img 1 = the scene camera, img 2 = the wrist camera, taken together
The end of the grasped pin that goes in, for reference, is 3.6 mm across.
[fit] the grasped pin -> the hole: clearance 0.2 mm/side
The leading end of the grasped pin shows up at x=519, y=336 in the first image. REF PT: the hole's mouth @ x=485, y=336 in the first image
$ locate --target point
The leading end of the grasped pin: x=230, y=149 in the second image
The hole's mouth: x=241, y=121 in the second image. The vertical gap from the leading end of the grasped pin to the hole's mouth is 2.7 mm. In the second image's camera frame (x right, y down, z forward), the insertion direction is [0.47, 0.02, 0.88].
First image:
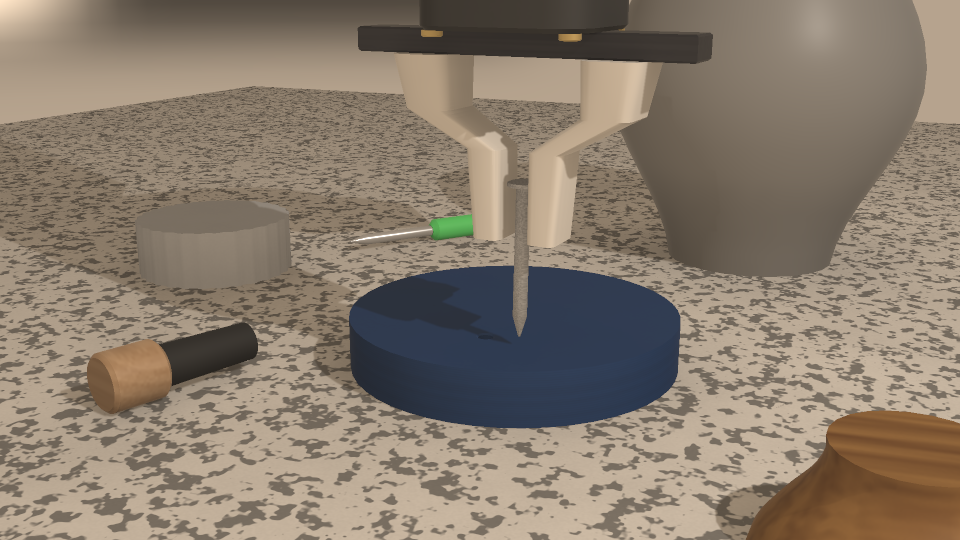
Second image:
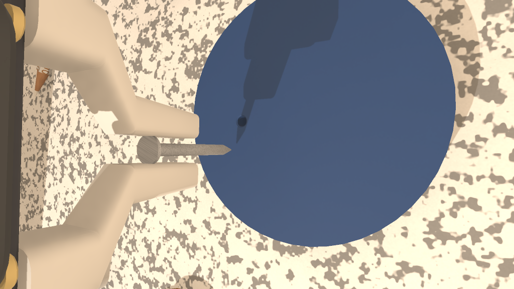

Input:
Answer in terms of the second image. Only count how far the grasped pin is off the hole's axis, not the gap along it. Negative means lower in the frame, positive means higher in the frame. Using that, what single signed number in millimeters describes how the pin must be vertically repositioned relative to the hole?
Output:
+11 mm
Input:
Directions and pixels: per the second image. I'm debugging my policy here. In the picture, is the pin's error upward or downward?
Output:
Downward
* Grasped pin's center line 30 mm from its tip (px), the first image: x=522, y=220
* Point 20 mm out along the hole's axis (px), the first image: x=485, y=262
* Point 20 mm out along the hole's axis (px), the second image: x=208, y=115
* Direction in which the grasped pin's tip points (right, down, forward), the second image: [0.47, 0.01, 0.88]
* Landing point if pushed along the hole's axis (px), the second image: x=234, y=149
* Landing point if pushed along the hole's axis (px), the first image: x=519, y=346
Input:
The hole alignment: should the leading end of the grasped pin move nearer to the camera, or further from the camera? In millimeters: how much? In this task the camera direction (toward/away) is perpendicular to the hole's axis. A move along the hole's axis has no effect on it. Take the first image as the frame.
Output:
Further, 7 mm
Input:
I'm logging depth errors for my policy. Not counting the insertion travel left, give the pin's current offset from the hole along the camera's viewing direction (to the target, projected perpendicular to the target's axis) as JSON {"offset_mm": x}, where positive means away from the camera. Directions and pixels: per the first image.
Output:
{"offset_mm": -7}
